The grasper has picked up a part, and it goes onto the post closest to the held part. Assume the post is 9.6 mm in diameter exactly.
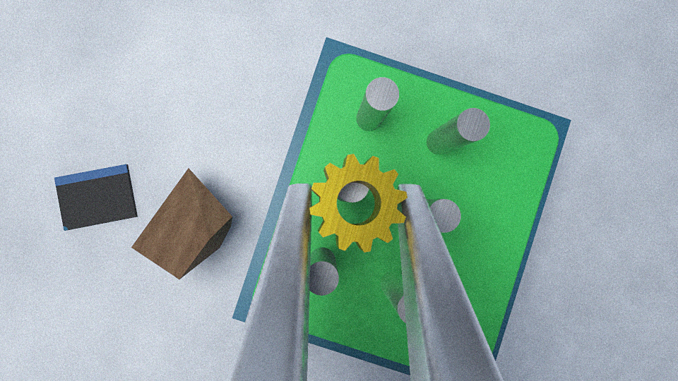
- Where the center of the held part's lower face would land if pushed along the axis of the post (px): (354, 203)
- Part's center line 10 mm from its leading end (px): (358, 203)
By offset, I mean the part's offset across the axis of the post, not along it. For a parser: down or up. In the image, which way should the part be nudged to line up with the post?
up
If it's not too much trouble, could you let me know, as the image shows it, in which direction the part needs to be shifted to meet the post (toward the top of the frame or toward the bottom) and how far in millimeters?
Toward the top of the frame, 5.0 mm
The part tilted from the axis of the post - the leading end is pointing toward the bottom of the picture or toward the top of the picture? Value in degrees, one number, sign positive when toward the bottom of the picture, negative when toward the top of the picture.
1
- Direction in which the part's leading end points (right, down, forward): [-0.07, 0.03, 1.00]
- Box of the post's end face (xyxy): [335, 168, 369, 202]
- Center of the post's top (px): (352, 185)
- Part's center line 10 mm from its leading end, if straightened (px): (357, 203)
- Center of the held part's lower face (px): (354, 203)
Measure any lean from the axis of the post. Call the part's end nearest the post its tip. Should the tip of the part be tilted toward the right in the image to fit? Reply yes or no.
yes
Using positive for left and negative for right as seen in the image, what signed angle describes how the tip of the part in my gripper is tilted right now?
2°
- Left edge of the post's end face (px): (335, 185)
